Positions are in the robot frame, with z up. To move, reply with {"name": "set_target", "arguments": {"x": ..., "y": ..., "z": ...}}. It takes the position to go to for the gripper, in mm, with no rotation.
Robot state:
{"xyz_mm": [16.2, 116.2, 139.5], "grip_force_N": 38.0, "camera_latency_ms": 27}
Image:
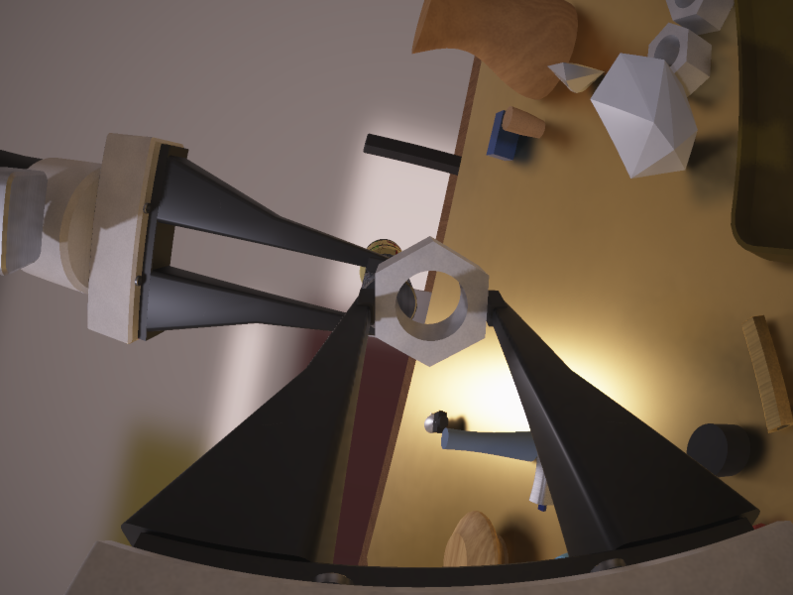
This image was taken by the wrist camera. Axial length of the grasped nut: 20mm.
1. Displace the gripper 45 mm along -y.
{"name": "set_target", "arguments": {"x": 16.2, "y": 71.2, "z": 139.5}}
